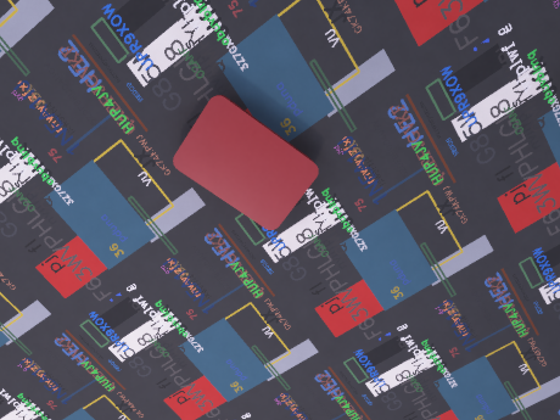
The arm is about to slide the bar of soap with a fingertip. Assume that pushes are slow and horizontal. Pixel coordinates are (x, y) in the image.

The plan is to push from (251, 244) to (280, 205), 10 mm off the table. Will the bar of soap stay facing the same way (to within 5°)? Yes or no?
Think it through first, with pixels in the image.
In the image, it goes mostly up.
The center of mass is at (245, 163).
The push's line passes right of the center of mass.
Pushing up, right of the center of mass, turns it counterclockwise.
Answer: No
